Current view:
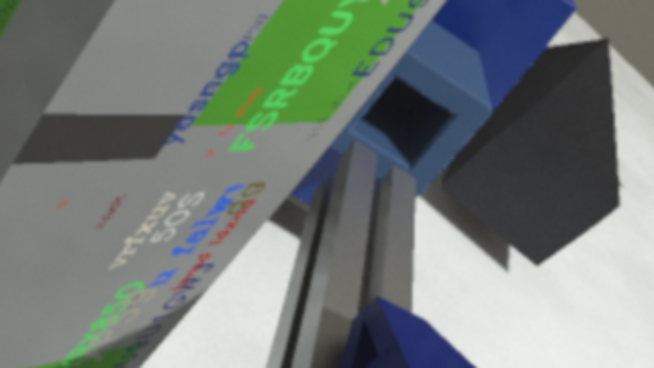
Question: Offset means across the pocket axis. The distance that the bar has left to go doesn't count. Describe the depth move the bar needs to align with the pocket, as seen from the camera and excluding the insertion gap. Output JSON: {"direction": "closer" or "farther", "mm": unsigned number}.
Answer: {"direction": "farther", "mm": 3.9}

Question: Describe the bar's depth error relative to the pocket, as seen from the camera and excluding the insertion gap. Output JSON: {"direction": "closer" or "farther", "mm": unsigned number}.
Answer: {"direction": "closer", "mm": 3.9}

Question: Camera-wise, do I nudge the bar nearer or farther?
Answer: farther

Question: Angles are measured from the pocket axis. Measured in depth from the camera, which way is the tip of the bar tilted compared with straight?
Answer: Away from the camera

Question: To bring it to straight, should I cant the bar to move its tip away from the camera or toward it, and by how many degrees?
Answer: Tip toward the camera, 6°

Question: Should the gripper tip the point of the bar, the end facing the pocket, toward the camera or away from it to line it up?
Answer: Toward the camera

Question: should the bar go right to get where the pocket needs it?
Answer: yes

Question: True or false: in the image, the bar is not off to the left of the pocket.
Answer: False

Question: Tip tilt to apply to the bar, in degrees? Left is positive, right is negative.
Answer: +2°

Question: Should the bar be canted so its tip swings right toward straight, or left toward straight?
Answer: Left
